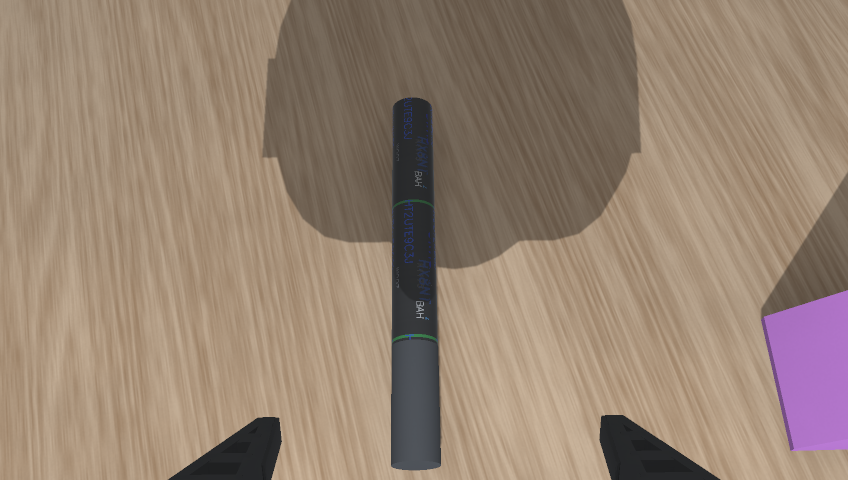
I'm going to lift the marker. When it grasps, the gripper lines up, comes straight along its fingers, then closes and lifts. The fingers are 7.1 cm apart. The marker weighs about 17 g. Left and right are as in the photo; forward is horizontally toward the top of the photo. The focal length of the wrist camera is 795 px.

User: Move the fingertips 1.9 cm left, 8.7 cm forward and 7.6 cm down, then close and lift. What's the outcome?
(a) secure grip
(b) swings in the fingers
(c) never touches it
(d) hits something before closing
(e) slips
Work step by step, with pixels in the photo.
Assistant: Open fingertips: (285, 236) and (483, 234)
Their height above the table: 1.7 cm
Way in: clear.
The fingers overlap it by 0.2 cm from their tips.
They meet a corner or a slope.
That's too steep for friction to hold.
Answer: e

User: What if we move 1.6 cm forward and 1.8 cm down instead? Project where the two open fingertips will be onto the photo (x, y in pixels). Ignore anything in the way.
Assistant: (299, 382) and (580, 380)

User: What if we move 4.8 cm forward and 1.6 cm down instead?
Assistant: (306, 263) and (571, 260)

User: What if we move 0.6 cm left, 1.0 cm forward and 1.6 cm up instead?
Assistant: (243, 364) and (580, 361)

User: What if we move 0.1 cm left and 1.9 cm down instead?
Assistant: (292, 447) and (582, 446)

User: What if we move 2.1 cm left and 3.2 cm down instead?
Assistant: (221, 458) and (495, 456)

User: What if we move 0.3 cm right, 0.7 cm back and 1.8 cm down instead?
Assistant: (303, 478) and (600, 476)
